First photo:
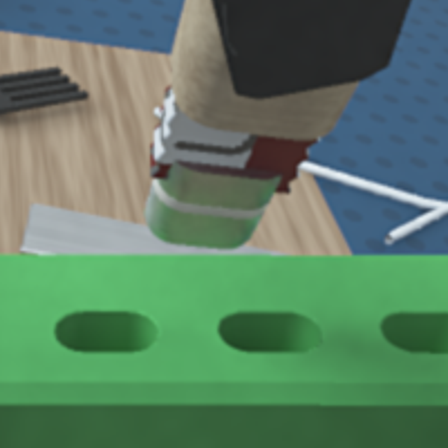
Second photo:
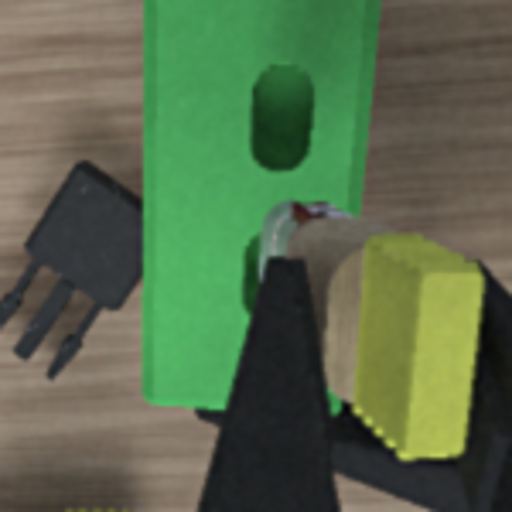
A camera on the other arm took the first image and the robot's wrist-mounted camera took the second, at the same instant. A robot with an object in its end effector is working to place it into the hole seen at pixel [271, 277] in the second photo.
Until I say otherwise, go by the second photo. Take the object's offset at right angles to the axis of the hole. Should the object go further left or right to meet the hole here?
left

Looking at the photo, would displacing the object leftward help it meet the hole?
Yes

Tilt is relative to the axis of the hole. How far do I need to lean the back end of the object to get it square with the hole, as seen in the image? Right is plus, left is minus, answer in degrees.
-17°

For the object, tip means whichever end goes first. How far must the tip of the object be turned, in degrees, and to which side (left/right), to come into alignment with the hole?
17 degrees, right

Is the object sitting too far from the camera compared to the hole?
No

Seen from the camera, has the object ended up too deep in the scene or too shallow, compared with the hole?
Too shallow

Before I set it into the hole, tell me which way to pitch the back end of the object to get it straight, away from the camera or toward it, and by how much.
Away from the camera by 9°

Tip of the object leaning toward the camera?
No

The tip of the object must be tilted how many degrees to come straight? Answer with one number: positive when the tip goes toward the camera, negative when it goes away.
+9°
